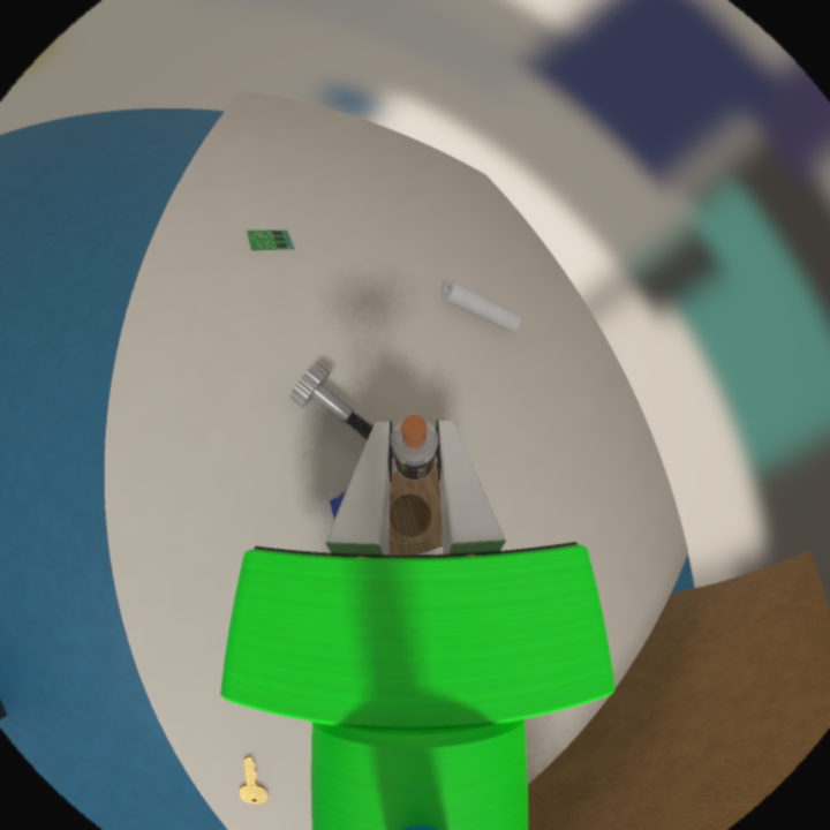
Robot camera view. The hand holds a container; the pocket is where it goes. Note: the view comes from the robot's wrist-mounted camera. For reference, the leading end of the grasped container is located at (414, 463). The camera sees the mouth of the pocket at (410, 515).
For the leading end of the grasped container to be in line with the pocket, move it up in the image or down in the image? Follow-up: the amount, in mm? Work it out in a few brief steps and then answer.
Leading end at (414, 463), pocket at (410, 515)
Gap along the axis ≈ 15.9 mm
Pushed straight in, it lands at (407, 470)
Its miss has a component of 44.7 px up in the image
Scale that way ≈ 1.67 px/mm
Offset = 44.7 / 1.67 = 26.8 mm
Answer: down, 26.8 mm
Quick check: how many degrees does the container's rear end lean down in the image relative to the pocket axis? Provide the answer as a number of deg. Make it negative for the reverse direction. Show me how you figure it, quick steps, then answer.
Leading end at (414, 463)
50 mm back along its center line: (414, 427)
If it were straight, that would be at (448, 431)
The difference has a component of 2.1 px up in the image
At about 2.28 px/mm, that's 2.1 / 2.28 = 0.9 mm
Its rear end leans asin(0.9 / 50) = 1° that way, so its leading end points down in the image
Answer: -1
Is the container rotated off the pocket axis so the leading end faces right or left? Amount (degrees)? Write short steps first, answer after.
Leading end at (414, 463)
50 mm back along its center line: (414, 427)
If it were straight, that would be at (448, 431)
The difference has a component of 32.8 px left
At about 2.34 px/mm, that's 32.8 / 2.34 = 14.0 mm
Its rear end leans asin(14.0 / 50) = 16° that way, so its leading end points right
Answer: right, 16 degrees
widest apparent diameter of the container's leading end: 31 px
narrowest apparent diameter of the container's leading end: 29 px
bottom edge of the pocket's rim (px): (410, 537)
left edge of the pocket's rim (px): (389, 514)
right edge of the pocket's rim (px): (431, 516)
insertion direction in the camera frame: [-0.28, 0.40, 0.87]
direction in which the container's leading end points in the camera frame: [0.00, 0.43, 0.90]
